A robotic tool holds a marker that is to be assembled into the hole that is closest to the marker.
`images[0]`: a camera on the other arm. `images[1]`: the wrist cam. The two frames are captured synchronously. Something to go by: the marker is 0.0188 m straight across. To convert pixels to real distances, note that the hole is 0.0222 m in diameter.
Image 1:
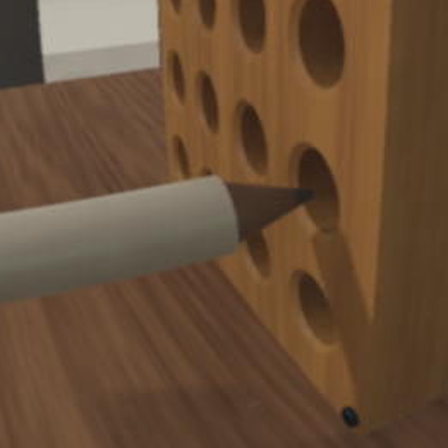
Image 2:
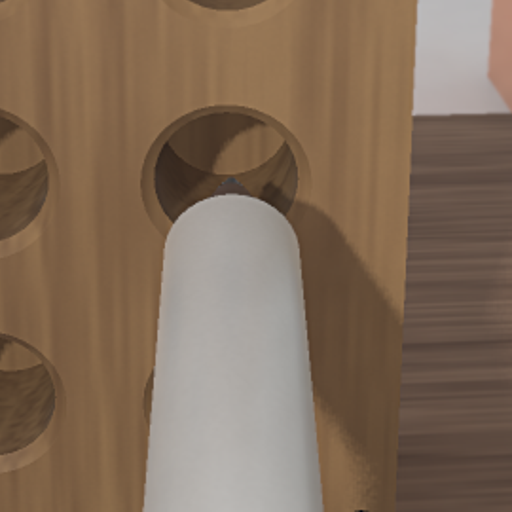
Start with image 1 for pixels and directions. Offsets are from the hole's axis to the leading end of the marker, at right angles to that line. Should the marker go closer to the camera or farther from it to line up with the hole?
Farther
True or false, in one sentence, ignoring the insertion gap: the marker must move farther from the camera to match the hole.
True, it must move farther from the camera.
